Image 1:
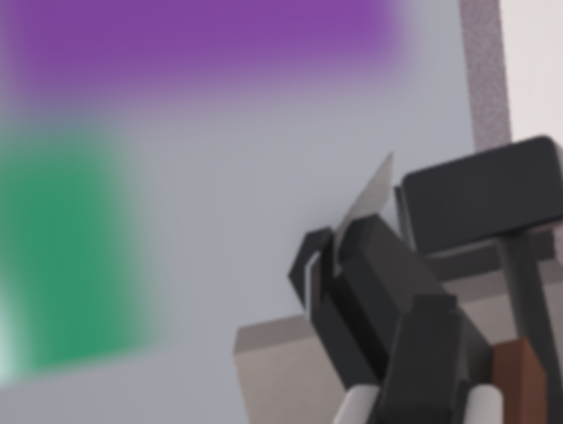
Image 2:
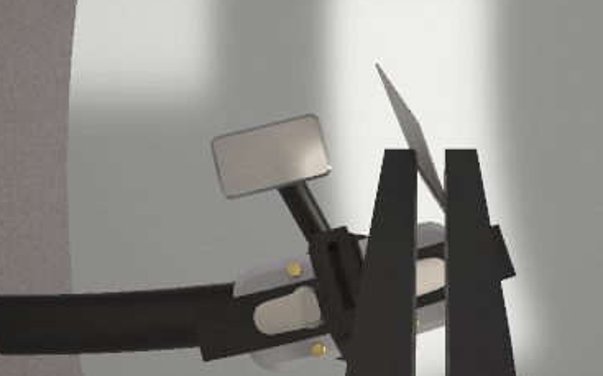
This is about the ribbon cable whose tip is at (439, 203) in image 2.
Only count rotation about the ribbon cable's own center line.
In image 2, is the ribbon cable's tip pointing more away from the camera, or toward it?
Away

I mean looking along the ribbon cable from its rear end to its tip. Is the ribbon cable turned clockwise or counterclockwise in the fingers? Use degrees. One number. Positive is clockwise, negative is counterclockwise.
-30

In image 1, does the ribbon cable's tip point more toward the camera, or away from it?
Toward
